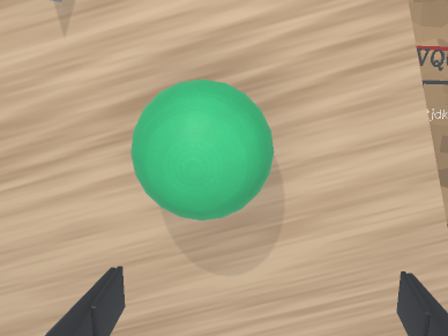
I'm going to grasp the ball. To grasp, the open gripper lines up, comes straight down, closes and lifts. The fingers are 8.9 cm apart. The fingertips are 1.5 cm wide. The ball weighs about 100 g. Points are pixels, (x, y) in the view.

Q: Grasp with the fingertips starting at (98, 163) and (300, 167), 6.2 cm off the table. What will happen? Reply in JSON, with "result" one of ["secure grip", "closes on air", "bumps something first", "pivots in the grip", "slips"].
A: {"result": "slips"}
